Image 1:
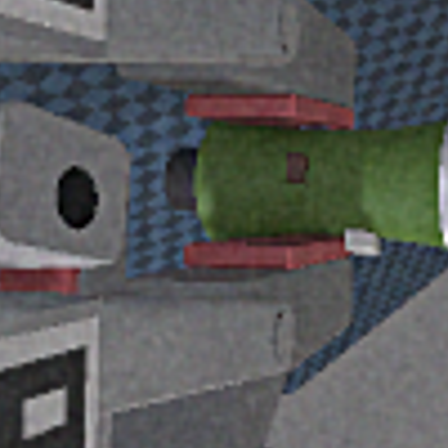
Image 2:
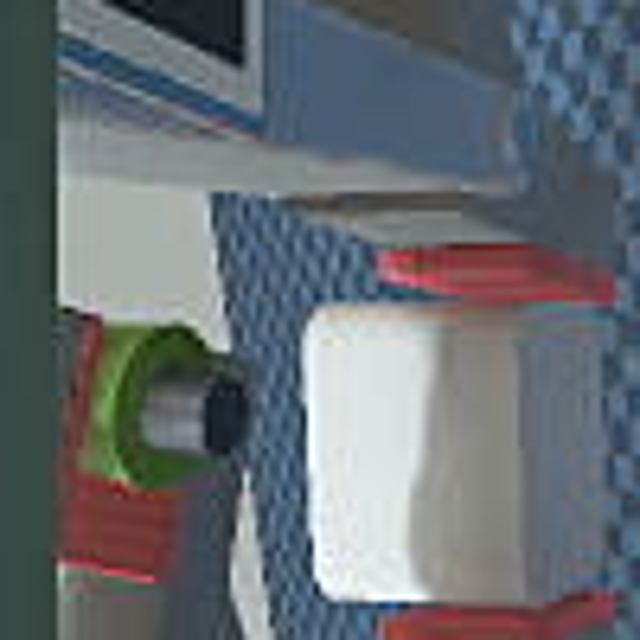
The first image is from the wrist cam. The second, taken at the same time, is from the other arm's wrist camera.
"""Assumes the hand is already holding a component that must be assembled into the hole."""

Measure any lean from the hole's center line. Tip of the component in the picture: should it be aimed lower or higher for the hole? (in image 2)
higher
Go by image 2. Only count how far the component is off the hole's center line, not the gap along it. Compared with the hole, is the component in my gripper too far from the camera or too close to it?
It's too far from the camera.
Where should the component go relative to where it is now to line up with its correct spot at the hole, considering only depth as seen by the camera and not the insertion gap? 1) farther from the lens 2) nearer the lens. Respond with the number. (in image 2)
2
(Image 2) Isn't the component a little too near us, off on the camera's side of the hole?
No
